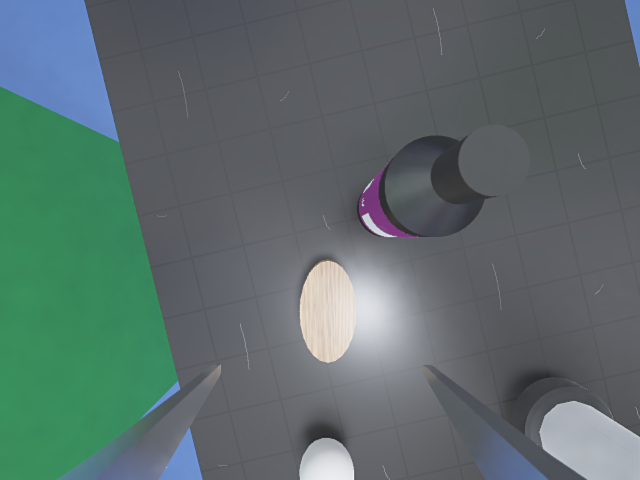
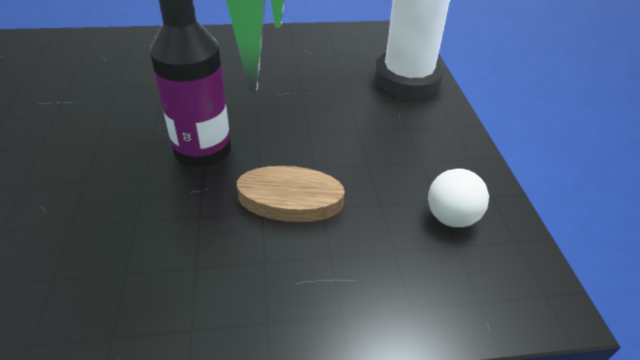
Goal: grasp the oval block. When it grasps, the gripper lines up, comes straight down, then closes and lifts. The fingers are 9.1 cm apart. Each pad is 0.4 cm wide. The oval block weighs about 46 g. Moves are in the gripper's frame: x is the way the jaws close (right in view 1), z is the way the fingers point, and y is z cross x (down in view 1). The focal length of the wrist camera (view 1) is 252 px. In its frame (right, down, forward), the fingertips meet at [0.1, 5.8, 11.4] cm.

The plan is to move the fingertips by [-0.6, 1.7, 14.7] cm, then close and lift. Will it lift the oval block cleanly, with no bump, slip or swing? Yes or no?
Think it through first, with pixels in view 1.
Open fingertips: [271, 310] and [359, 310]
Their height above the table: 0.8 cm
Way in: clear.
The fingers overlap it by 0.9 cm from their tips.
Width at the pads: 5.6 cm
Once gripped, the pads press on it head-on.
Weight: about 46 g
Center of mass: [327, 309], 0.2 cm horizontally from the middle of where it's gripped
The pads can hold that.
Answer: Yes

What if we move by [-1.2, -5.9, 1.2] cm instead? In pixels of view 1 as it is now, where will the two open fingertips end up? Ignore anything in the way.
[205, 237] and [388, 237]

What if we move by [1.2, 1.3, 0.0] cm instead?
[248, 396] and [450, 397]

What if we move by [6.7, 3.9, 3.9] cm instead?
[357, 398] and [508, 399]

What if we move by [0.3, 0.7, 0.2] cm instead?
[229, 382] and [428, 382]

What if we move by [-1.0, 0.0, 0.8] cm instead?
[207, 360] and [395, 360]

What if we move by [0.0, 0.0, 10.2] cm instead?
[268, 306] and [374, 306]

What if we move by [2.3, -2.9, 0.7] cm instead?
[274, 299] and [465, 299]

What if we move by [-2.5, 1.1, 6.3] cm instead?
[221, 337] and [350, 337]
